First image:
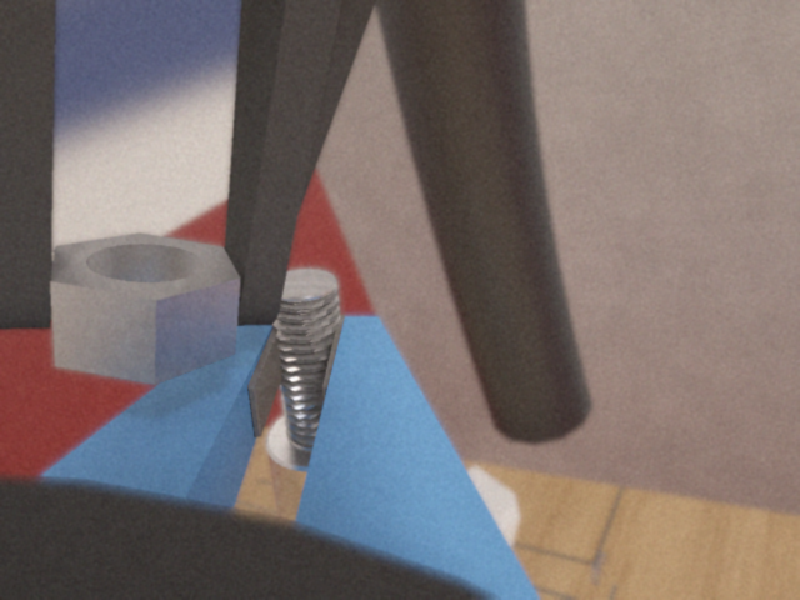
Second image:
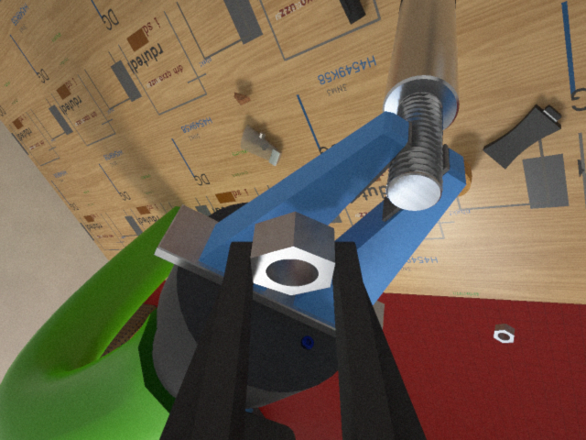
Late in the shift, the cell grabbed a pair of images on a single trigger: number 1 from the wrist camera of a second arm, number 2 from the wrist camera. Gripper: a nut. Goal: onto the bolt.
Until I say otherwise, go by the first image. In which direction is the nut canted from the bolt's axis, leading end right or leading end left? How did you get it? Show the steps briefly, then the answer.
Leading end at [146, 340]
10 mm back along its center line: [147, 263]
If it were straight, that would be at [128, 265]
The difference has a component of 18.1 px right
At about 9.26 px/mm, that's 18.1 / 9.26 = 2.0 mm
Its tail end leans asin(2.0 / 10) = 12° that way, so its leading end points left
Final answer: left
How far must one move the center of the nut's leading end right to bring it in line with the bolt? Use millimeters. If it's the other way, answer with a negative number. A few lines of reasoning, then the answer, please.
Leading end at [146, 340], bolt at [302, 281]
Gap along the axis ≈ 5.4 mm
Pushed straight on, it lands at [155, 377]
Its miss has a component of 158.0 px left
Scale that way ≈ 7.13 px/mm
Offset = 158.0 / 7.13 = 22.2 mm
Final answer: 22.2
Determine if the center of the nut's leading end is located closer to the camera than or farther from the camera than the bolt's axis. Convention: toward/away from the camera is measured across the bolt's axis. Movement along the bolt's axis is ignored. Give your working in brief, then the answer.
The first image: leading end at [146, 340], bolt at [302, 281]
The second image: leading end at [294, 238], bolt at [413, 193]
Let g be the gap along the axis, d the offset away from the first image's camera, and s the offset to the right in the first image
s ≈ -22.2 mm
In the first image it looks -5.2 mm out along the axis: 0.91 g + 0.42 d + 0.05 s = -5.2
In the second image it looks 12.8 mm out along the axis: 0.71 g - 0.66 d + 0.24 s = 12.8
Solving: g = 5.5 mm, d = -21.6 mm
Final answer: closer
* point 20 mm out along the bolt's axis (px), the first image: [290, 161]
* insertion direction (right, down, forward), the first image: [0.03, 0.90, 0.44]
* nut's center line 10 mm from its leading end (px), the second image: [292, 272]
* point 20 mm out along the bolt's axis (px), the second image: [407, 270]
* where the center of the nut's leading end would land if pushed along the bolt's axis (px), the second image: [299, 222]
